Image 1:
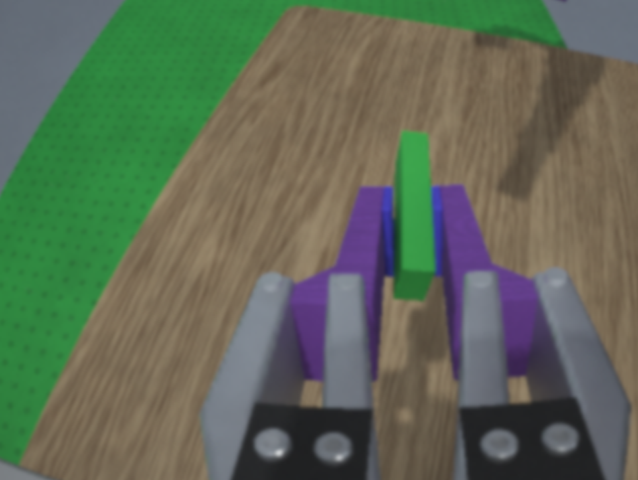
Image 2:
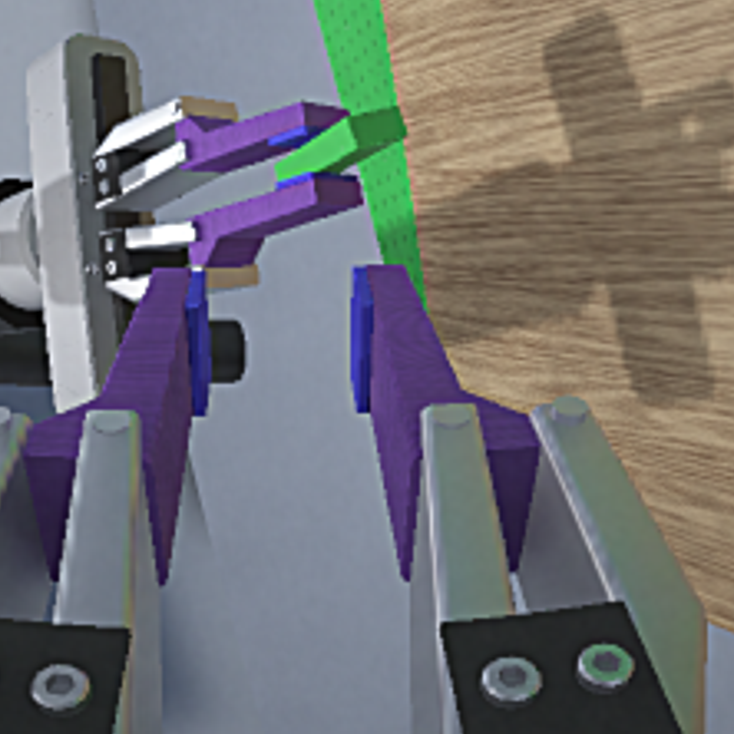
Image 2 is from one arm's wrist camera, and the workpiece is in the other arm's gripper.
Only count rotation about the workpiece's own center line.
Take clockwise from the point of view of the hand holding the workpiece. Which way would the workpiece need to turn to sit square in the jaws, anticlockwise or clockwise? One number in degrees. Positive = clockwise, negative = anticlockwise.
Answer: -10
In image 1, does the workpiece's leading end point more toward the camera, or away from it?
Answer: Away
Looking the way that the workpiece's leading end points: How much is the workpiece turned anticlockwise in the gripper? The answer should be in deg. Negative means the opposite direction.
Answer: -10
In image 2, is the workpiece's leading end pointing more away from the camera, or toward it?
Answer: Toward
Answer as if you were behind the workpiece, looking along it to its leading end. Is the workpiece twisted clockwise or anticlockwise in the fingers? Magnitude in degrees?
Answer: Clockwise, 10 deg
